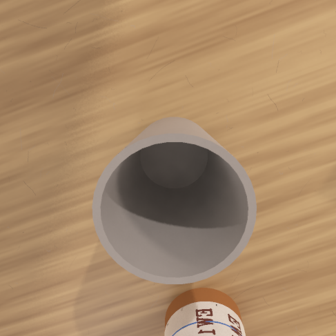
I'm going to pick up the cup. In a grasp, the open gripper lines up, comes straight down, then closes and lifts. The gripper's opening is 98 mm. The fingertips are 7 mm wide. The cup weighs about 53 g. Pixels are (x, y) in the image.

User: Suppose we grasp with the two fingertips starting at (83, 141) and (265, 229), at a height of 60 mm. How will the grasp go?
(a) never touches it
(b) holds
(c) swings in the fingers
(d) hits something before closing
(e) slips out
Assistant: b
